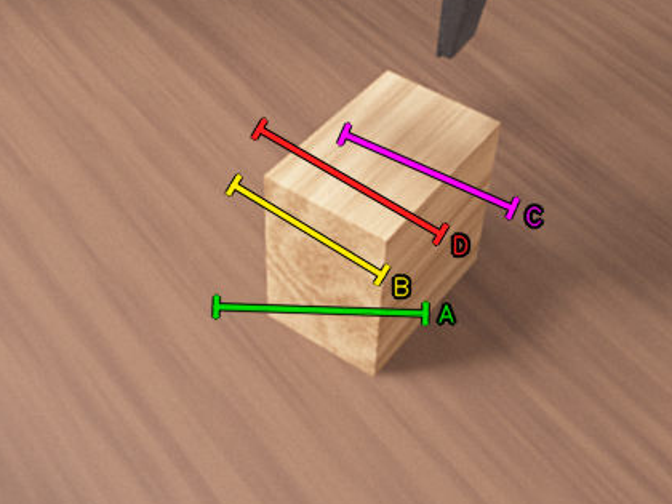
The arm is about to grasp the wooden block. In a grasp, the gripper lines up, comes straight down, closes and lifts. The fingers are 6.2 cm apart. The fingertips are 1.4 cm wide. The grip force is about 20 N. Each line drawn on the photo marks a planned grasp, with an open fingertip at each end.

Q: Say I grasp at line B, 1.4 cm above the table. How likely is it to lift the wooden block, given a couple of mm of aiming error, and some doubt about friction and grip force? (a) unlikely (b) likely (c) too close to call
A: a
